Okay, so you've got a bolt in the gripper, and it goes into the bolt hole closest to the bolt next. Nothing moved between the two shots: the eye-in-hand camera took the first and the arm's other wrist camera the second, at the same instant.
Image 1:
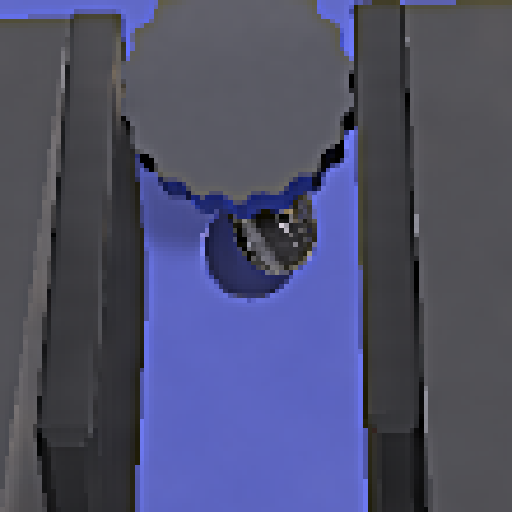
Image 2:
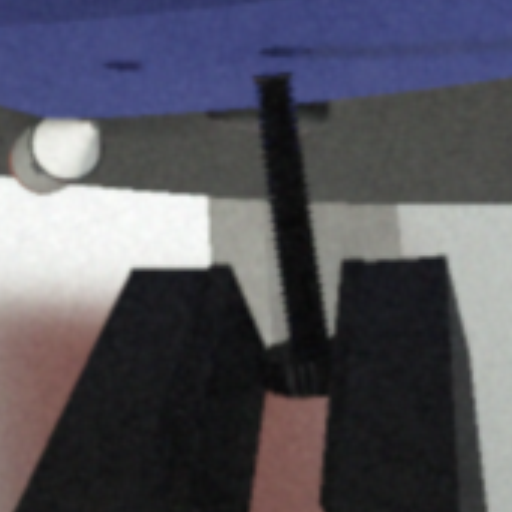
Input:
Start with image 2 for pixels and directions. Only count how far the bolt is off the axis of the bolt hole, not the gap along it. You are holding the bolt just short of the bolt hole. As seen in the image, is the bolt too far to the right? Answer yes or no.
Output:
No
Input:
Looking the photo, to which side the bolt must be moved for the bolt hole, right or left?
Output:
Right
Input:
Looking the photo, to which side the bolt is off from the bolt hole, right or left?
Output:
Left
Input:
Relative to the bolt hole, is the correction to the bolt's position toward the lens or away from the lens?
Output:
Toward the lens
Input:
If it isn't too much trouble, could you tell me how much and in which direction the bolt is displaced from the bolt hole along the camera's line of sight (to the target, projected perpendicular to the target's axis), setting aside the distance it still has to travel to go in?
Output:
1.0 mm away from the camera
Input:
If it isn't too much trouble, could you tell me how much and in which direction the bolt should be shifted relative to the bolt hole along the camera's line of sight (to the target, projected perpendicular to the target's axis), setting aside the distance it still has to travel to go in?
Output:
1.0 mm toward the camera
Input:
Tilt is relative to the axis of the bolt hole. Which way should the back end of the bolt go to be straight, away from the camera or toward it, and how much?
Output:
Toward the camera, 13 degrees.
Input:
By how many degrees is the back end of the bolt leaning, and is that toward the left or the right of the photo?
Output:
4°, toward the right.
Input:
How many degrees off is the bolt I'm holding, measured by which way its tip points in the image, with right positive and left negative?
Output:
-4°
